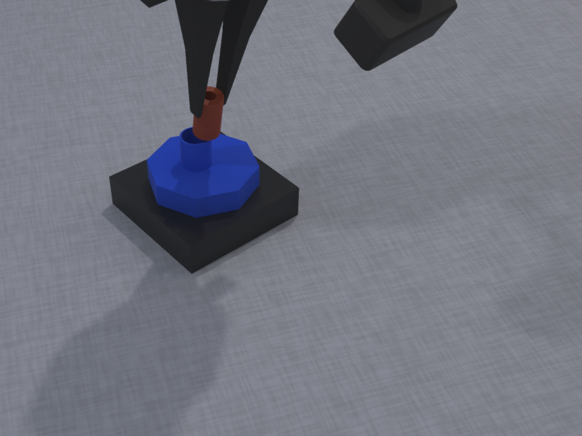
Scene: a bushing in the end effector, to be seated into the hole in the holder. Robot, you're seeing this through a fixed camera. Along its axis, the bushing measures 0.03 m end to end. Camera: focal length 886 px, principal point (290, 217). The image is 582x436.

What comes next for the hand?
Tilt the bushing's tail end 5° left and 12° to the far side, pivoting on its tip. Shift the bushing 7.0 mm left. Then slide it straight in.
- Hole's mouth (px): (195, 135)
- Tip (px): (206, 130)
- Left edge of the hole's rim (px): (181, 136)
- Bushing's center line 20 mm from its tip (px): (208, 107)
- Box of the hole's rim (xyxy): [181, 127, 209, 143]
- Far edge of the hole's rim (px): (195, 127)
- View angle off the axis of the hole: 55°
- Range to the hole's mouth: 55.8 cm
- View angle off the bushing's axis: 44°
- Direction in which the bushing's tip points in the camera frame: [-0.14, 0.61, 0.78]
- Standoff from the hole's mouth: 3.8 mm
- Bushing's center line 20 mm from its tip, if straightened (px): (205, 103)
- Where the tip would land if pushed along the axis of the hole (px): (206, 135)
